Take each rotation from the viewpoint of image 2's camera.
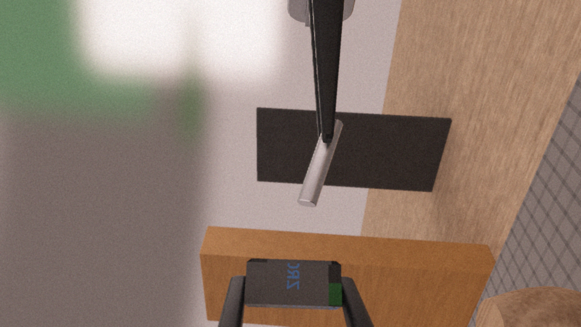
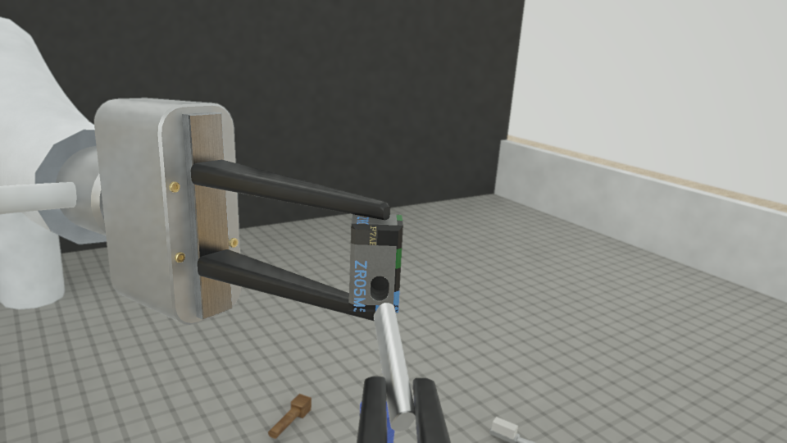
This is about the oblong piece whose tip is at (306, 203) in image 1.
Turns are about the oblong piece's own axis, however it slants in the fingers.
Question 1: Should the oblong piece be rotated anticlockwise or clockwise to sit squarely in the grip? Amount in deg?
23.6 degrees anticlockwise
